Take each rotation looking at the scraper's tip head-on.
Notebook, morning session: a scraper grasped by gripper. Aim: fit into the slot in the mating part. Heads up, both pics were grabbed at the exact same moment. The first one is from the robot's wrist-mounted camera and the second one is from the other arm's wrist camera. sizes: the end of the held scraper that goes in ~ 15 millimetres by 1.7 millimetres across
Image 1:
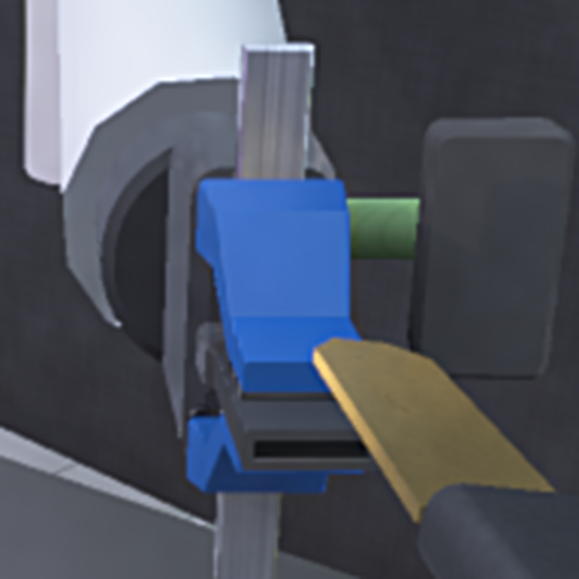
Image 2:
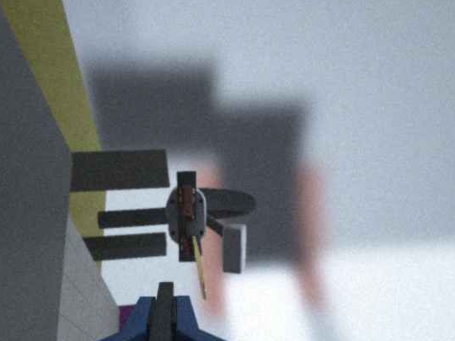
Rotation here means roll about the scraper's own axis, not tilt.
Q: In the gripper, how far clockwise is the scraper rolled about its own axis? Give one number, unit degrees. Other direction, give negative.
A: -6
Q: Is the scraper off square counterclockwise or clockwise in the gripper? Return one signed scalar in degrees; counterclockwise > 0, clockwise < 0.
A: 6
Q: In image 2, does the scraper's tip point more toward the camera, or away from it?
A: Toward
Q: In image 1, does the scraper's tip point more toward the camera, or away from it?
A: Away
